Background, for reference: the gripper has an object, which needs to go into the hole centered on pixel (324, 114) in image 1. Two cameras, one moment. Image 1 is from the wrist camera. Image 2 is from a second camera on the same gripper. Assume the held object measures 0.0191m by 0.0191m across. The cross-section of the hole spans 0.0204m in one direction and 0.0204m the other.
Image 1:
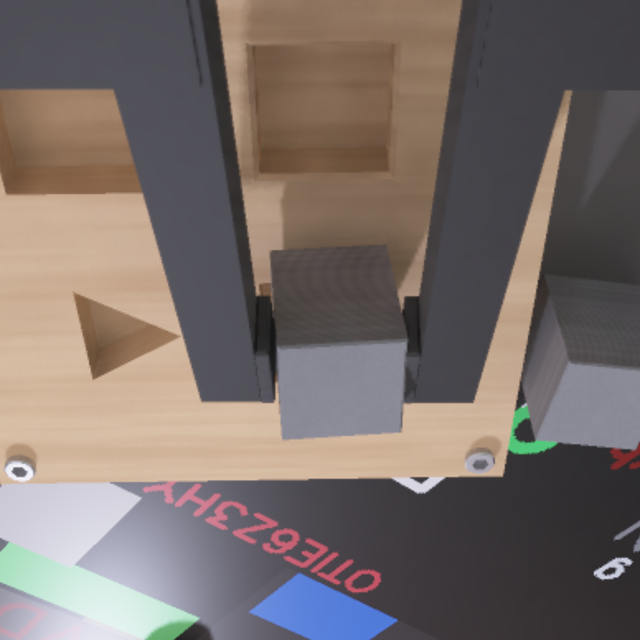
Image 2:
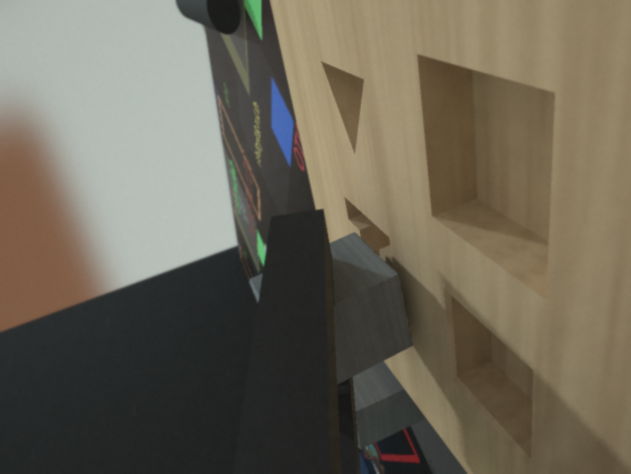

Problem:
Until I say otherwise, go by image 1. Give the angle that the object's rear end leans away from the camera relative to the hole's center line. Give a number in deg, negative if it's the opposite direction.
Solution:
-0.4
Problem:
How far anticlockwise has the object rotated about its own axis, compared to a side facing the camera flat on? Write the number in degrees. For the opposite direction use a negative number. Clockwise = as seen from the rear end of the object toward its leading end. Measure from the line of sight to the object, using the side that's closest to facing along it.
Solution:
-6.6
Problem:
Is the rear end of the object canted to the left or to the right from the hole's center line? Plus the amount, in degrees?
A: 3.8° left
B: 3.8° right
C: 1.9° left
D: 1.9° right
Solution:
B
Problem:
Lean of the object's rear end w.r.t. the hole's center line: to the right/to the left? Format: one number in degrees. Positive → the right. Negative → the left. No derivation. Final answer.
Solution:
3.8
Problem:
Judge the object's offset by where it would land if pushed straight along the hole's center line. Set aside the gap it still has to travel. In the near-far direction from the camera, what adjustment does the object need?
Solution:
Move it nearer the camera.
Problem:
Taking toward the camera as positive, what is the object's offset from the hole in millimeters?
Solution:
-31 mm
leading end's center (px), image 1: (328, 294)
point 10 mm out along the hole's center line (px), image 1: (325, 148)
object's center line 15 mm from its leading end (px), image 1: (336, 350)
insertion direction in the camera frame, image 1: [-0.02, -0.71, 0.70]
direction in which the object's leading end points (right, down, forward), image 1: [-0.08, -0.70, 0.71]
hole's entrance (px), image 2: (485, 375)
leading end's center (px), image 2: (384, 286)
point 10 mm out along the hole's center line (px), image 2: (432, 400)
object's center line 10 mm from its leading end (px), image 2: (342, 306)
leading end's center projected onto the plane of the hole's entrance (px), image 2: (394, 282)
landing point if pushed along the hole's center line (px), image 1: (327, 285)
